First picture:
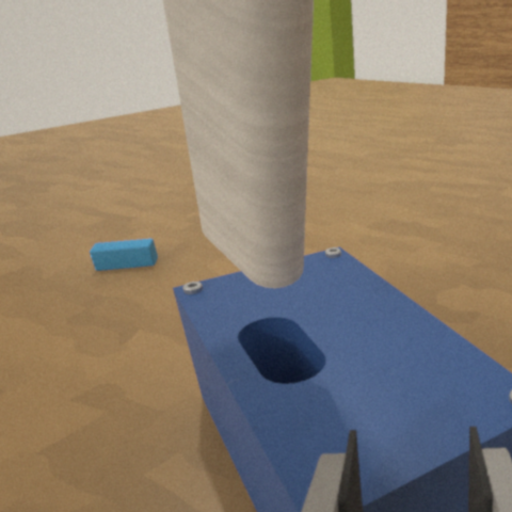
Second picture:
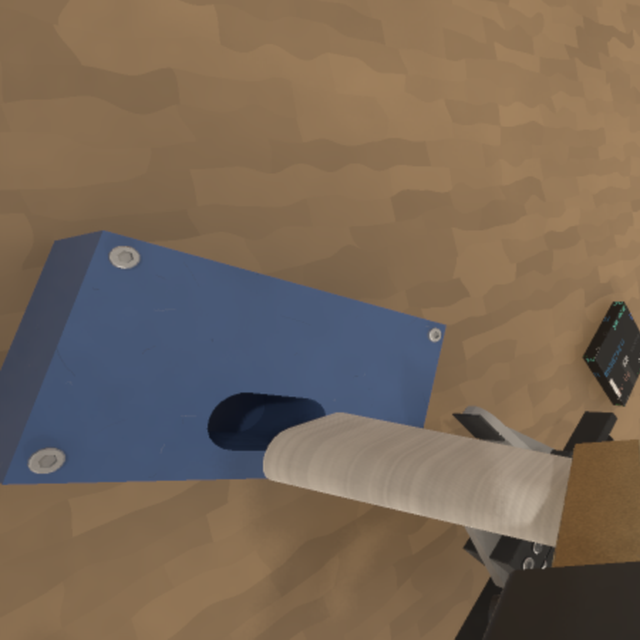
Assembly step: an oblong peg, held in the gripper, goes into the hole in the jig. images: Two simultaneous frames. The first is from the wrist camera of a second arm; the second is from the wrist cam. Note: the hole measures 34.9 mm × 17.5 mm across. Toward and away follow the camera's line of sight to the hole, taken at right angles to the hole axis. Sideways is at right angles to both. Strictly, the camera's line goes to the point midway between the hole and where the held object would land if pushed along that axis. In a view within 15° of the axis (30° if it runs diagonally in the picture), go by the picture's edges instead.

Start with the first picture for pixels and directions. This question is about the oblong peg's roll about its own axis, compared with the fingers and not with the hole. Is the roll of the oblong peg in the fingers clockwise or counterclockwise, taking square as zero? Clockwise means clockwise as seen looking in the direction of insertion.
Clockwise
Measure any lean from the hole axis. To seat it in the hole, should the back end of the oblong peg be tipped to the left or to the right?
left
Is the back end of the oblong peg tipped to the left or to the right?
right
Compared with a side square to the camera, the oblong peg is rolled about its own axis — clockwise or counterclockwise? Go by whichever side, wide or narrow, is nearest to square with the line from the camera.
Counterclockwise
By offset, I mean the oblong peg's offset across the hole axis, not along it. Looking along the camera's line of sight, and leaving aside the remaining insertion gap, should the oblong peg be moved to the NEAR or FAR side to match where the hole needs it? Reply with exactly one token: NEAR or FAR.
NEAR
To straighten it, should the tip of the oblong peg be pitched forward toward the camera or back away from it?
The tip should be pitched forward toward the camera.
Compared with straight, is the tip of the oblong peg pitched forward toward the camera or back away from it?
The tip is pitched back away from the camera.
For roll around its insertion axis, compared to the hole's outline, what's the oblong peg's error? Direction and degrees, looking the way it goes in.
Counterclockwise 15°
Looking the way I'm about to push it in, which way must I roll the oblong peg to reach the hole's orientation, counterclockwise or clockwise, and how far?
Clockwise, 15°.
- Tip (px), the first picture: (252, 246)
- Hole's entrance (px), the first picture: (280, 347)
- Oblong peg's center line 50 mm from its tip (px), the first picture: (237, 36)
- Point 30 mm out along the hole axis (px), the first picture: (264, 246)
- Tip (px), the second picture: (310, 444)
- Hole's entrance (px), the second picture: (272, 422)
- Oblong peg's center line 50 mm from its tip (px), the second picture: (471, 478)
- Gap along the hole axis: 29.8 mm
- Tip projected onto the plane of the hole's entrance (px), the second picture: (261, 429)
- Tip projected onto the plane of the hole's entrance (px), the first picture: (269, 345)
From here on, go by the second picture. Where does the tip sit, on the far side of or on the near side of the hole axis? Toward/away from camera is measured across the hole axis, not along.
Near side
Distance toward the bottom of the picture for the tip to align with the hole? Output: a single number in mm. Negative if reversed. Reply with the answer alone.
-2.8
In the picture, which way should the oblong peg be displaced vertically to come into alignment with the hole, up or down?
Up
